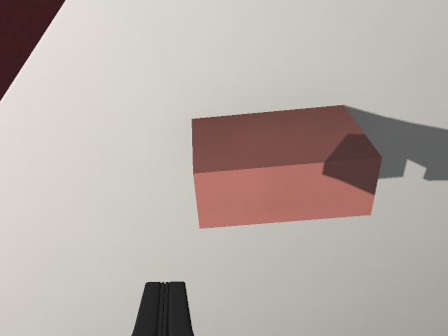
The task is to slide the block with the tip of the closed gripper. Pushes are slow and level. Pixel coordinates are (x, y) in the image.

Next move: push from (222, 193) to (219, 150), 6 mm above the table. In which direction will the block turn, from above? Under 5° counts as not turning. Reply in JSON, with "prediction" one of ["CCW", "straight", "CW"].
{"prediction": "CW"}
